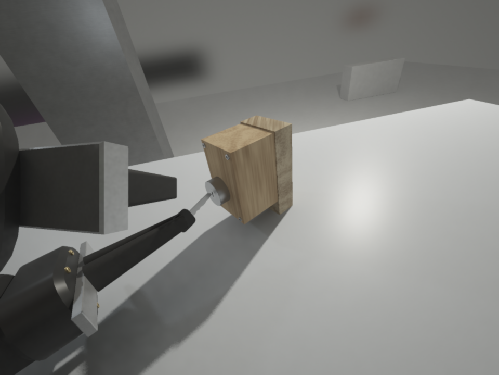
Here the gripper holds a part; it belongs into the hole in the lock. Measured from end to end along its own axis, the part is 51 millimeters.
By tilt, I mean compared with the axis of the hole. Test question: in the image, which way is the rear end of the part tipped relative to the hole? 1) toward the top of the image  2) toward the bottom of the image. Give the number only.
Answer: 2
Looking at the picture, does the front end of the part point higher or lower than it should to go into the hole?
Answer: higher
